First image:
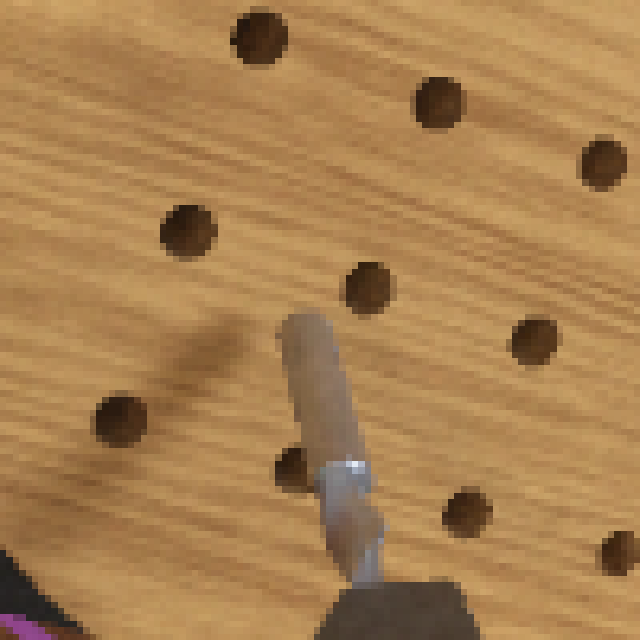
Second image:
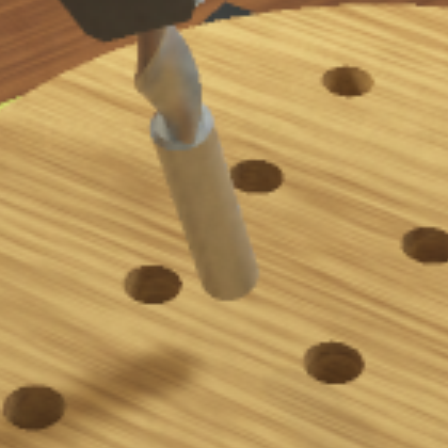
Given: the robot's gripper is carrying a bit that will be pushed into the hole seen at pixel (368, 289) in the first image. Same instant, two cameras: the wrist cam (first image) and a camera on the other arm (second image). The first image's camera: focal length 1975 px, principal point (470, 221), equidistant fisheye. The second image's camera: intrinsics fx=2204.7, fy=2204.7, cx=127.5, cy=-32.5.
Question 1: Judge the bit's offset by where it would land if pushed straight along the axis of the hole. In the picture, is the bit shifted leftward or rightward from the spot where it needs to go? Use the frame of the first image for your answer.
It's shifted leftward.
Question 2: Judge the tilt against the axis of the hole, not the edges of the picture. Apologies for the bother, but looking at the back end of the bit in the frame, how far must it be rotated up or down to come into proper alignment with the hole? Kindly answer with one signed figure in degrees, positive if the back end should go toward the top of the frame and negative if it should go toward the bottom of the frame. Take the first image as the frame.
+17°
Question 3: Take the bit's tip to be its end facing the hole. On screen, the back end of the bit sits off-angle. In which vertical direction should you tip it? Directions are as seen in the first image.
Up
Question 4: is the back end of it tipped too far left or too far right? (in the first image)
left
